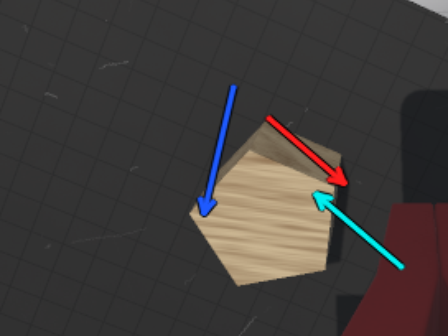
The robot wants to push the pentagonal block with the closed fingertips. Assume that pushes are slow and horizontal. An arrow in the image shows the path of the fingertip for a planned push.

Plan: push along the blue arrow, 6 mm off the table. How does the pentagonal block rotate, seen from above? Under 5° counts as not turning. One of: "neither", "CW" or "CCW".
CCW

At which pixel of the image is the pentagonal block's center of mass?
(274, 203)

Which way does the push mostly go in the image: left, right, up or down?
down

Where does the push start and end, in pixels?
From (233, 87) to (204, 213)
